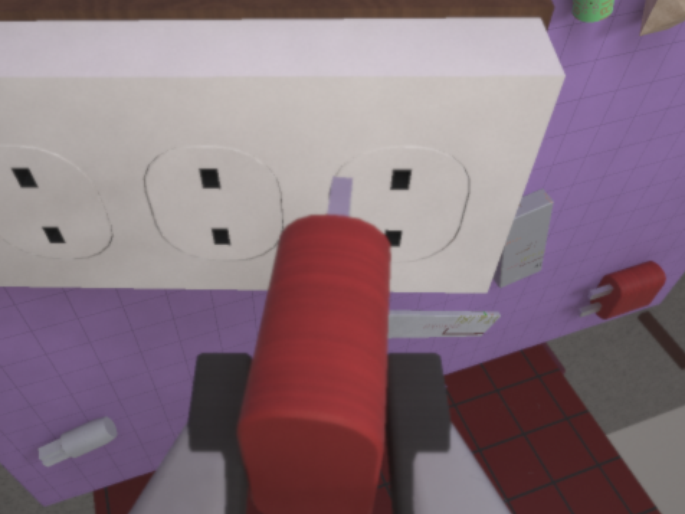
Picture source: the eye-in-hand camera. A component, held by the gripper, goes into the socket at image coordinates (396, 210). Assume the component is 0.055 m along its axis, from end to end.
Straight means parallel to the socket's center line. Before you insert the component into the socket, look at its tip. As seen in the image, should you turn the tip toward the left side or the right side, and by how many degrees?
The left side, 5 degrees
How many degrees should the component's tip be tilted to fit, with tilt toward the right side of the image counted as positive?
-5°
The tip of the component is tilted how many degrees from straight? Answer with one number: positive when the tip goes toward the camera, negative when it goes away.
-4°
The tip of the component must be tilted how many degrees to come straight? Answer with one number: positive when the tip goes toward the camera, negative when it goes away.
+4°
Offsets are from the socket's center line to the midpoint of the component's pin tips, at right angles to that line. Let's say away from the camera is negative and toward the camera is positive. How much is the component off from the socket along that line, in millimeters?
+19.6 mm
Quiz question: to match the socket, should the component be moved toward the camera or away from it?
Away from it
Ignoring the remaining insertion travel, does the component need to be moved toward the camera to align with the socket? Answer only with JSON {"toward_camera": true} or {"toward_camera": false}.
{"toward_camera": false}
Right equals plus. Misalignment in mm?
-13.1 mm
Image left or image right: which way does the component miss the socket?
Image left
